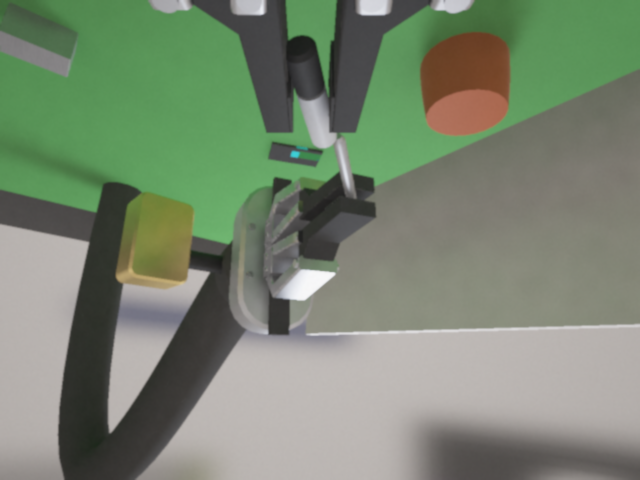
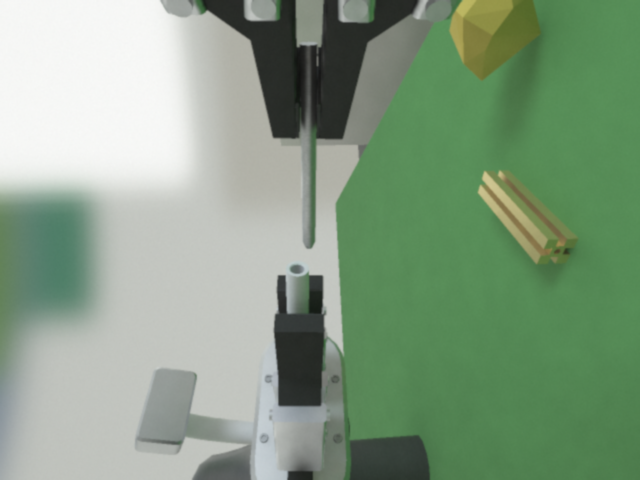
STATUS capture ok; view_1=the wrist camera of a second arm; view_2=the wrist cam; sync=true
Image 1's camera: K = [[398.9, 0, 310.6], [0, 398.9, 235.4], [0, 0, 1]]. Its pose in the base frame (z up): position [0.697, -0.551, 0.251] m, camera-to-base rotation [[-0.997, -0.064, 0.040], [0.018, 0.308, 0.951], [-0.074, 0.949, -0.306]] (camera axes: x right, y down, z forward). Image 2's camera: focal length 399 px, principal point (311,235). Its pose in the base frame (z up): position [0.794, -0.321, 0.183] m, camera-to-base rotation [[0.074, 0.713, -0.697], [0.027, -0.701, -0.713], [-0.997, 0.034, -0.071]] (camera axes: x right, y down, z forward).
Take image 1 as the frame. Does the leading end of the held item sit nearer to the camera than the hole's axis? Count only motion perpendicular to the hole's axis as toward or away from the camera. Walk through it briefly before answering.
Image 1: tip at (338,136), hole at (323,136)
Image 2: tip at (309,247), hole at (297,268)
Let g be the gap along the axis, d the offset away from image 1's camera, and s the offset to the right in image 1
s ≈ 4.7 mm
In image 1 it looks 1.2 mm out along the axis: 0.55 g - 0.83 d + 0.03 s = 1.2
In image 2 it looks 7.7 mm out along the axis: 0.76 g - 0.15 d + 0.64 s = 7.7
Solving: g = 6.8 mm, d = 3.2 mm
Answer: No
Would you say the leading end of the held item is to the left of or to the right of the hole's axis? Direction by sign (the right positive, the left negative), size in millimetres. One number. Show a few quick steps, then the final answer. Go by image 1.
Tip at (338,136), hole at (323,136)
Gap along the axis ≈ 6.9 mm
Pushed straight in, it lands at (335,124)
Its miss has a component of 14.1 px to the right
Scale that way ≈ 3.0 px/mm
Offset = 14.1 / 3.0 = 4.7 mm
Answer: +4.7
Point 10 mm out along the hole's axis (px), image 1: (328,152)
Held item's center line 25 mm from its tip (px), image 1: (345,170)
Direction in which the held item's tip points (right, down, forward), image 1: [-0.18, -0.33, -0.93]
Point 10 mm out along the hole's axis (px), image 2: (297,246)
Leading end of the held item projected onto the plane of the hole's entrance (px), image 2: (308,261)
